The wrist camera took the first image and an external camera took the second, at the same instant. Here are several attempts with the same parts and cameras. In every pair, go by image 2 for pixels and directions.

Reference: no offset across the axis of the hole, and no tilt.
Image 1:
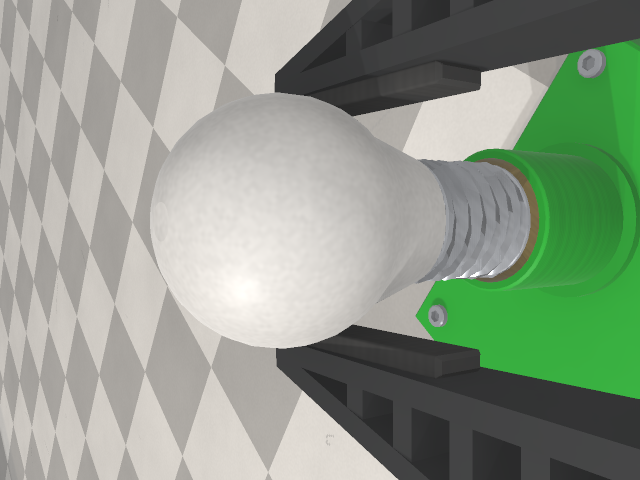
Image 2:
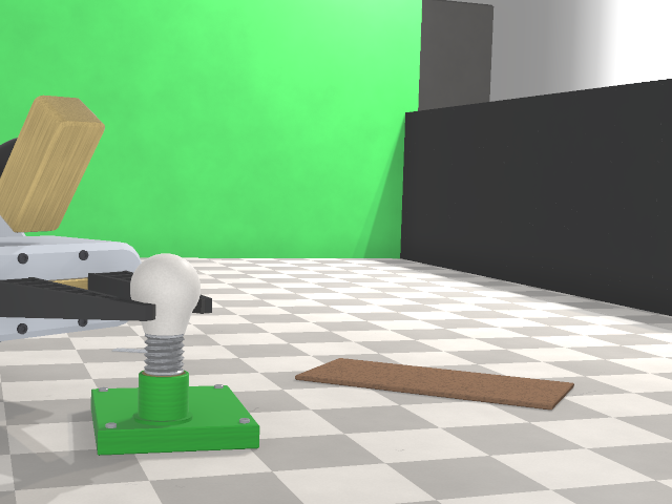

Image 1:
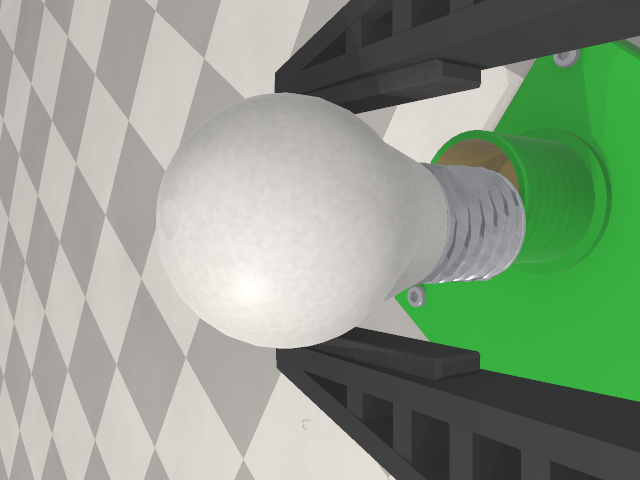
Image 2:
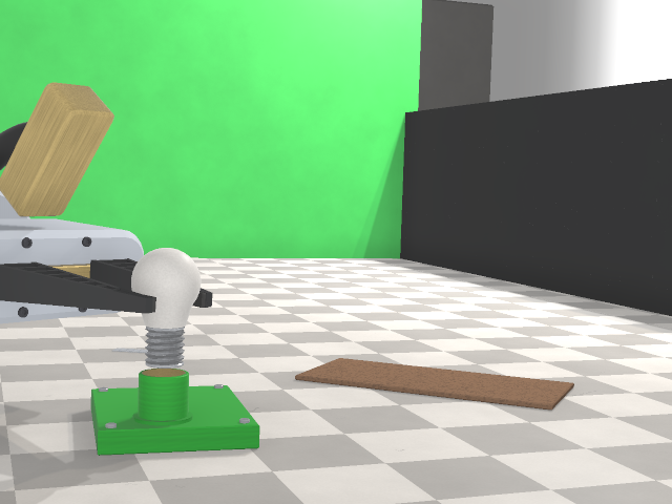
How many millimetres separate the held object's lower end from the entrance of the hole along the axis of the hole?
2 mm

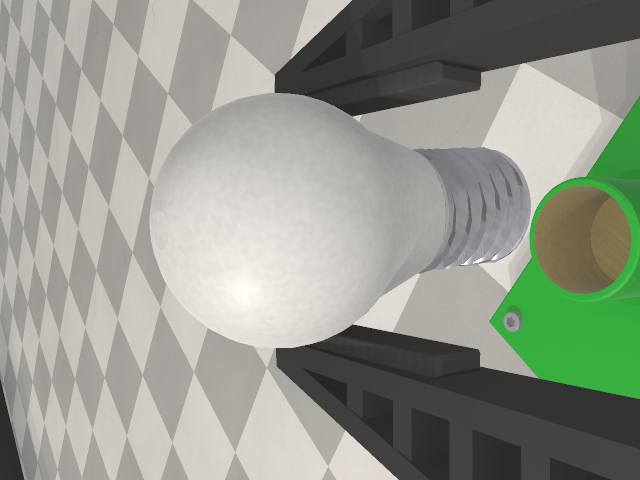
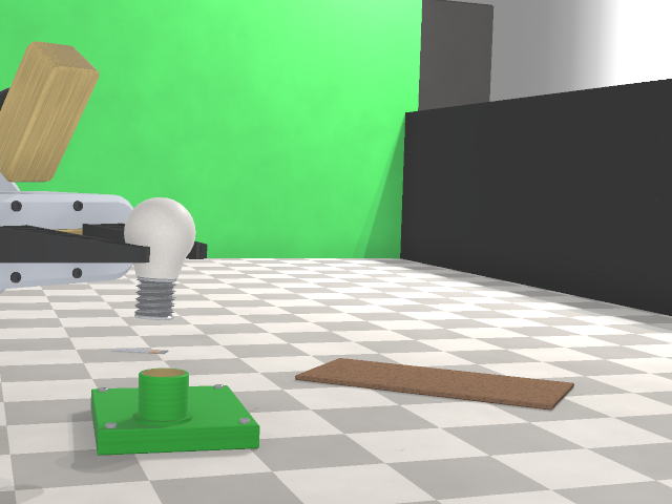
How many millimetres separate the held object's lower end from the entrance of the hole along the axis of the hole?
24 mm

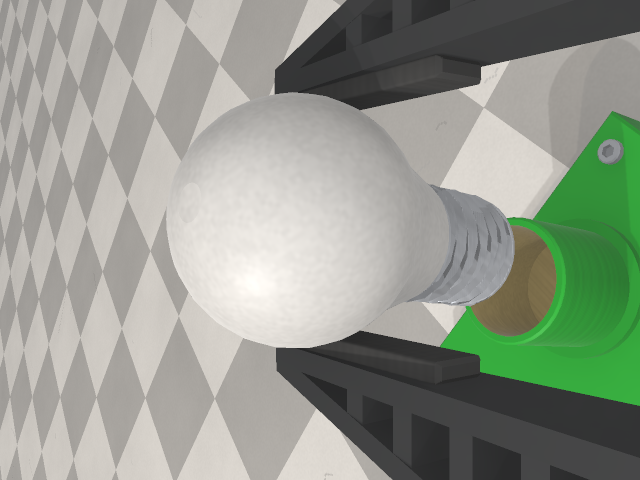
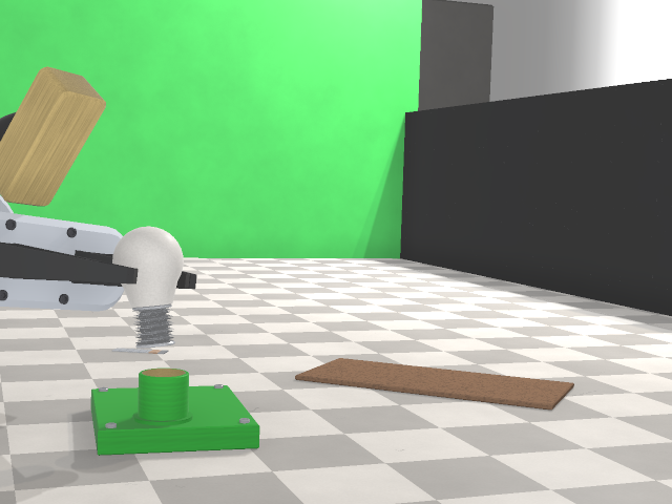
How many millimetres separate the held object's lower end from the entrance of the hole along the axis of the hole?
12 mm

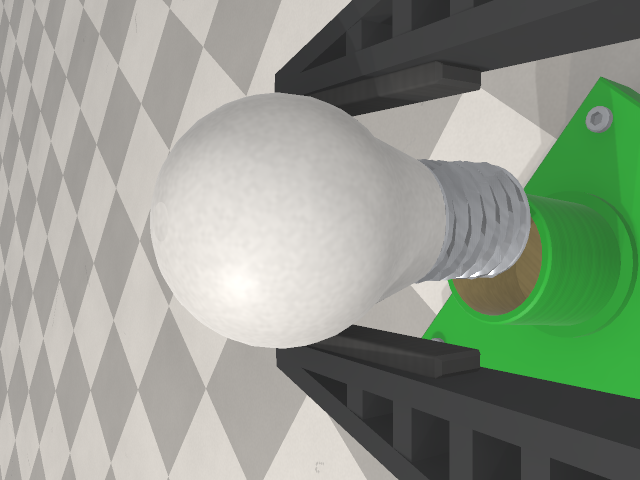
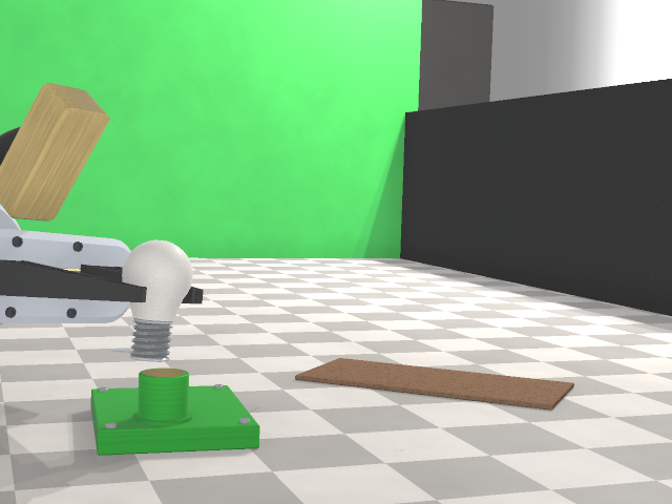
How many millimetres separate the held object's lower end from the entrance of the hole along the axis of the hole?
6 mm

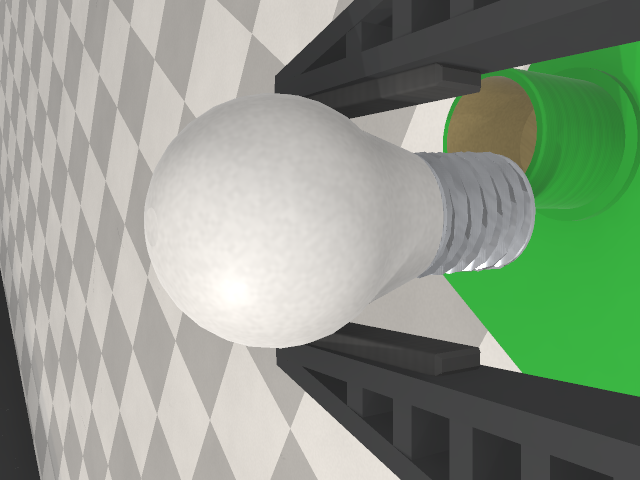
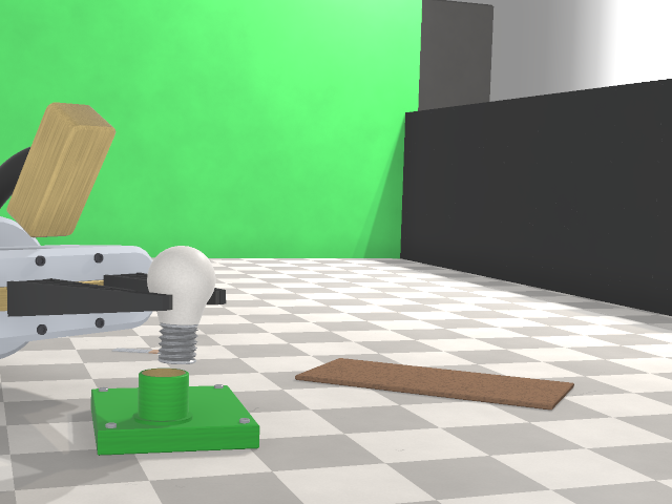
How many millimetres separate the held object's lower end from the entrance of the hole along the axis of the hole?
3 mm
